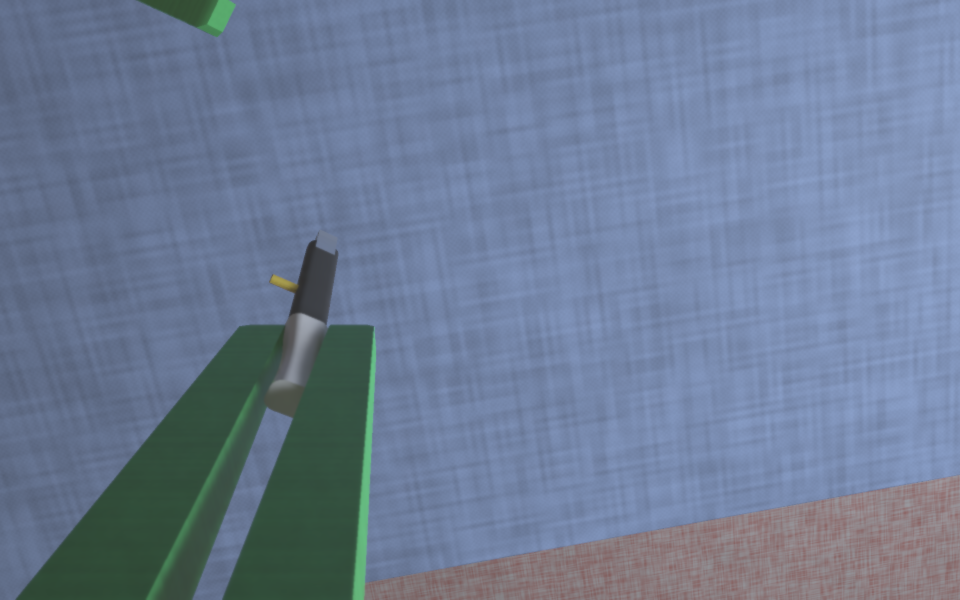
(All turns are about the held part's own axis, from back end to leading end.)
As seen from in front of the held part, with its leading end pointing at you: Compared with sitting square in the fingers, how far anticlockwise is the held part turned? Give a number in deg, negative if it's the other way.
30

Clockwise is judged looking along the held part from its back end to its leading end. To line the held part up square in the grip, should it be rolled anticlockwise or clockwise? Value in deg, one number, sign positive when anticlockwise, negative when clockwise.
30
